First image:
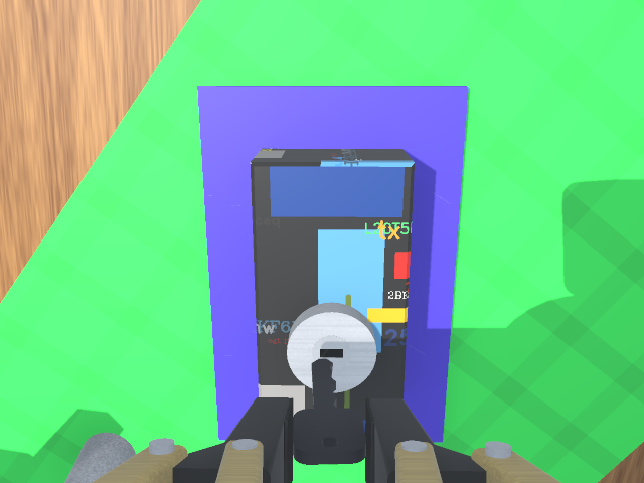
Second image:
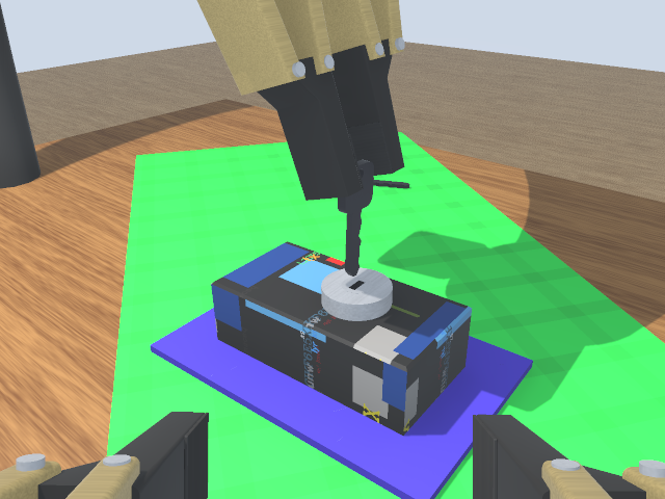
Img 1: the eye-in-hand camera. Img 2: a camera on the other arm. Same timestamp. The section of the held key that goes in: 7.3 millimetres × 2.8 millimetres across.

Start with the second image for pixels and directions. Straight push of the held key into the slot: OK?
No. Tilt the held key's rear end 2.6° toward the camera, pivoting on its tip. Move the held key 2 mm right and 2 mm away from the camera. Then push it straight in.
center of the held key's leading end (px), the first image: (322, 362)
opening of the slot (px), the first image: (331, 353)
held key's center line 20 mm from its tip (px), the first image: (325, 395)
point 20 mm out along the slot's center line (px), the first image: (331, 385)
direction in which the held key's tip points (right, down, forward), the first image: [-0.04, -0.29, 0.96]
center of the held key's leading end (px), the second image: (352, 274)
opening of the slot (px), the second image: (356, 285)
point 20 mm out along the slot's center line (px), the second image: (357, 243)
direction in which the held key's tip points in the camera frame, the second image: [-0.02, 0.90, 0.42]
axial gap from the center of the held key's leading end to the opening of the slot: 6 mm
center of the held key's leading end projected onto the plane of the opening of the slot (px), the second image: (352, 287)
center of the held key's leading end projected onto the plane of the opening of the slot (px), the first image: (322, 352)
